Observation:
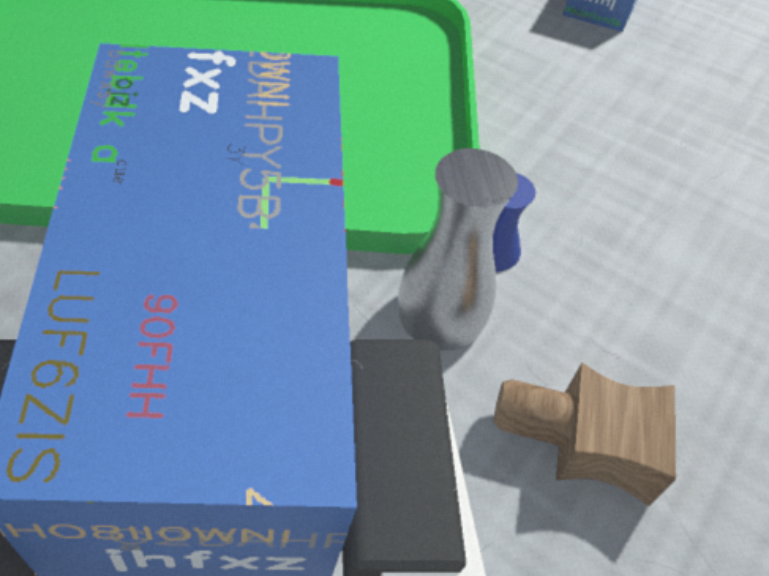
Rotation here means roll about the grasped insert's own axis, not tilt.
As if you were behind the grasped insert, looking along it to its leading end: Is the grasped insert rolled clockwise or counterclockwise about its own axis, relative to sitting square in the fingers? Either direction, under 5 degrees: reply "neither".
neither
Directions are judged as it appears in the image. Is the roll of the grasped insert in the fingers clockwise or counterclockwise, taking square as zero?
Clockwise
